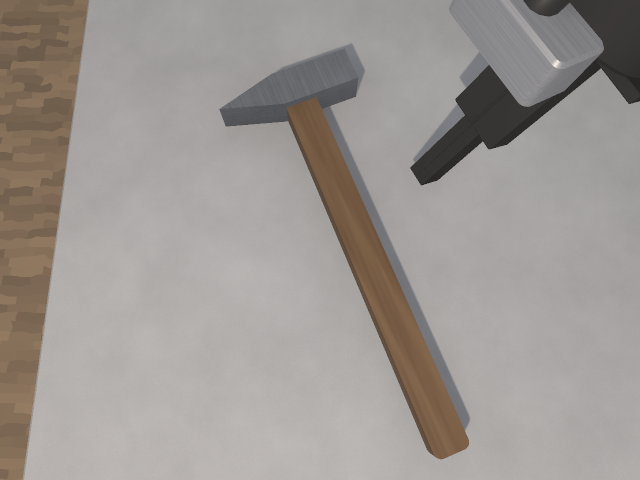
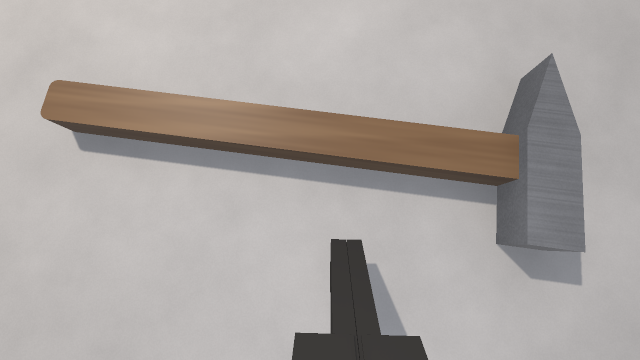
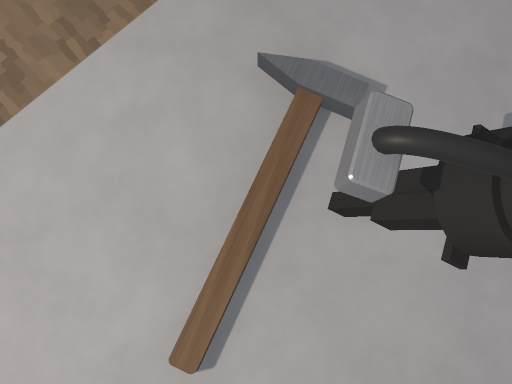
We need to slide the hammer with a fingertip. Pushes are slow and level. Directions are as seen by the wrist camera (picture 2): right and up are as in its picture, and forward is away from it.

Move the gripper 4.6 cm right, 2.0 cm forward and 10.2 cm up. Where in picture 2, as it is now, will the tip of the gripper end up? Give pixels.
[427, 59]

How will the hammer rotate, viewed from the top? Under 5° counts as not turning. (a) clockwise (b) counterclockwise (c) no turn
a

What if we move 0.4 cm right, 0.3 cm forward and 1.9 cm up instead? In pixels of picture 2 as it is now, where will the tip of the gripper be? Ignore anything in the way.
[352, 214]
